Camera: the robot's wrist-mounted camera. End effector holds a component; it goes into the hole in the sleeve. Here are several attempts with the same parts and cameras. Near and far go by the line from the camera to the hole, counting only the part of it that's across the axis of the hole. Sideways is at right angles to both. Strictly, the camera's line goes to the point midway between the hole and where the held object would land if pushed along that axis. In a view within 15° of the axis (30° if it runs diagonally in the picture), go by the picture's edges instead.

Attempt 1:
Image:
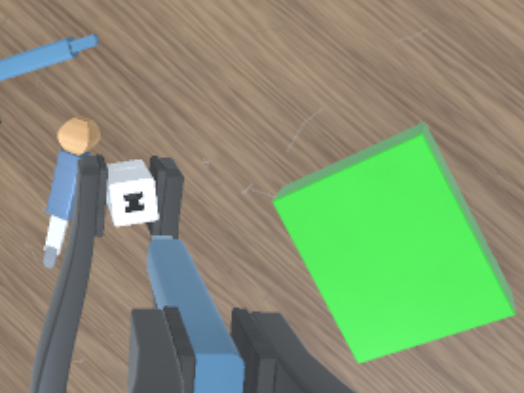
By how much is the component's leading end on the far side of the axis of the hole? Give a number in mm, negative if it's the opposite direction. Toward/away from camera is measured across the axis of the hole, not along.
+3.2

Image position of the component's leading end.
[161, 244]

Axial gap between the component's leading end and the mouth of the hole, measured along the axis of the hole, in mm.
29.1 mm

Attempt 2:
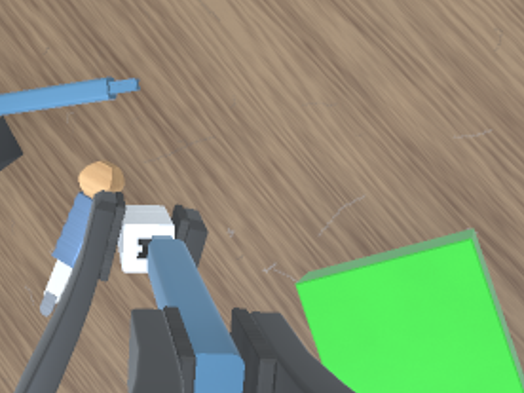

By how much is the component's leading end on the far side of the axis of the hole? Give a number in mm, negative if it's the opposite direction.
-0.7

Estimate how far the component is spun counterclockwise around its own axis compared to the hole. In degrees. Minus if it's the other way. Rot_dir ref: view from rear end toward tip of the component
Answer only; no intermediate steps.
0

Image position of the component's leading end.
[161, 244]

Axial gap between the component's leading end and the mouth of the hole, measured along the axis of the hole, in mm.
2.2 mm

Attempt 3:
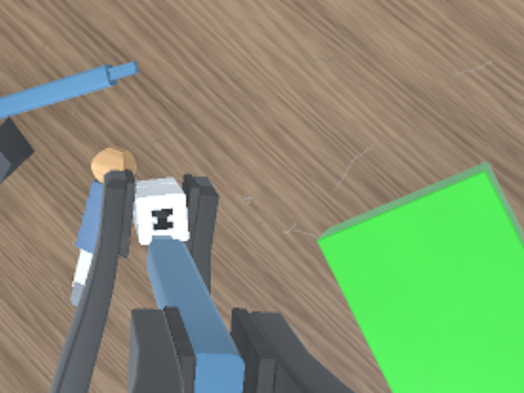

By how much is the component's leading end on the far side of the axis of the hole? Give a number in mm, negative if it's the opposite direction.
+3.4

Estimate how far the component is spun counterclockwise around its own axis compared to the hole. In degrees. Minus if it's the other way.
-8

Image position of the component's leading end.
[161, 244]

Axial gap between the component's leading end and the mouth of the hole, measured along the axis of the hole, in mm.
Hard to tell from nearly end-on: probably 0 to 13 mm. A look from the side would help.

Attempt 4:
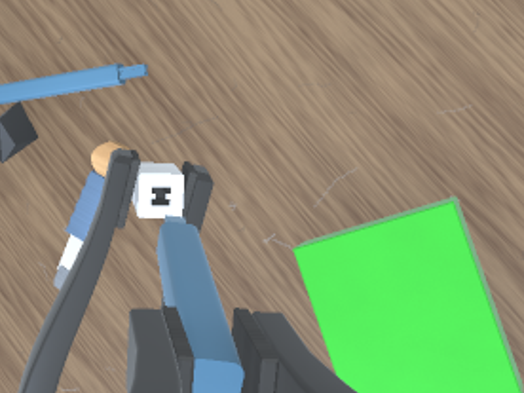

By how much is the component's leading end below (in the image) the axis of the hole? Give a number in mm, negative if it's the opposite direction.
+1.7

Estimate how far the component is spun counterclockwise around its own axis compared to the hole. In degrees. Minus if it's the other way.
-5

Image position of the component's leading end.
[173, 224]

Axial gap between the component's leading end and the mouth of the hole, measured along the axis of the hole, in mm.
Hard to tell from nearly end-on: probably 11 to 35 mm. A look from the side would help.
